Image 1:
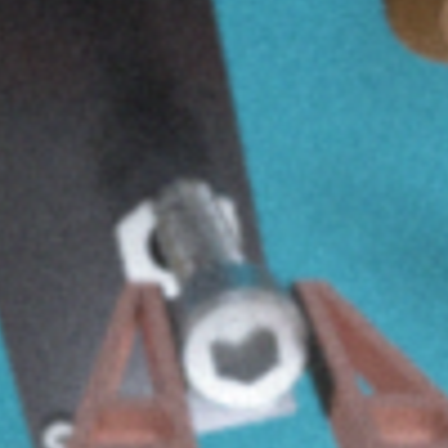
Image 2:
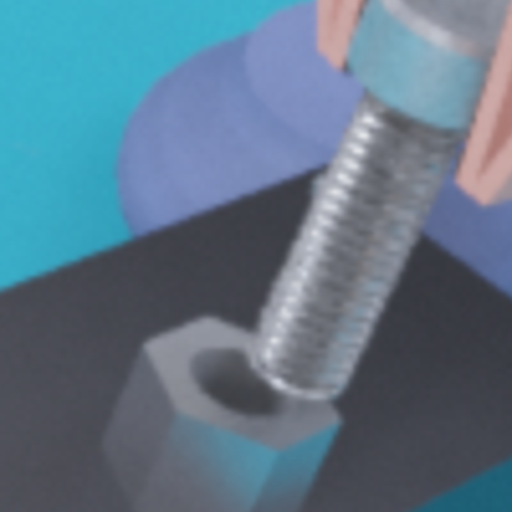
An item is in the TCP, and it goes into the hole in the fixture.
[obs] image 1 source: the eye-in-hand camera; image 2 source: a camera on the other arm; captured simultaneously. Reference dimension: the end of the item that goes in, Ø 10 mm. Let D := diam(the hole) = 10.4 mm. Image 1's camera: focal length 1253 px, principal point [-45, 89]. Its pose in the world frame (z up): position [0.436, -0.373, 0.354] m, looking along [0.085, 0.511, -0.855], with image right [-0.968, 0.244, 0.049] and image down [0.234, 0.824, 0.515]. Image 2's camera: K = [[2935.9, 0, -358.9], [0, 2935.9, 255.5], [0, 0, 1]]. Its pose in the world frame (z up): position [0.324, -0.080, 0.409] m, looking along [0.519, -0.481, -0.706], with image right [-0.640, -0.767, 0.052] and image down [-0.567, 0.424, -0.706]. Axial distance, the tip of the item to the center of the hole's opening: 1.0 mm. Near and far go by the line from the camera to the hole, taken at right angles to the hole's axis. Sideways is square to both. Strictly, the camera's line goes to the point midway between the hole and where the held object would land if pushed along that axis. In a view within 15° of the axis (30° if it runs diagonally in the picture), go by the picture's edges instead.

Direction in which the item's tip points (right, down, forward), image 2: [-0.23, 0.79, 0.57]
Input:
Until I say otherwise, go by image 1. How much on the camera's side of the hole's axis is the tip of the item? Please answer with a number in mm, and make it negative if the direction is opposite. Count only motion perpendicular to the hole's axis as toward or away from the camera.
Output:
5
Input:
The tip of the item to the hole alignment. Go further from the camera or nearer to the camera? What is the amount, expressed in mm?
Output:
Further, 5 mm
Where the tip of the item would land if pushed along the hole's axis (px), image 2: [290, 376]
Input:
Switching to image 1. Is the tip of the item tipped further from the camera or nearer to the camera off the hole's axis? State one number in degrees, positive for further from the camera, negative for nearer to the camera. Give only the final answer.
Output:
0
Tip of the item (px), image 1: [185, 210]
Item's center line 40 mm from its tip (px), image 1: [242, 347]
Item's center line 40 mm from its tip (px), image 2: [459, 17]
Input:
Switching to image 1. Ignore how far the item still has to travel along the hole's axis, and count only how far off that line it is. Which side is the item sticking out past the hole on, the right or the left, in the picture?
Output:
right
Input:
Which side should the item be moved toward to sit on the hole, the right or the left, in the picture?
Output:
left
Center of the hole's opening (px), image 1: [180, 244]
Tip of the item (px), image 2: [294, 367]
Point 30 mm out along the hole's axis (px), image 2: [360, 123]
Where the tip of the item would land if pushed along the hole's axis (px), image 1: [184, 207]
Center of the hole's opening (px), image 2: [242, 382]
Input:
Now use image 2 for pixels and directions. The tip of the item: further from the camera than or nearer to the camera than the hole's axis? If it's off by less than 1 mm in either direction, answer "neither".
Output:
Further
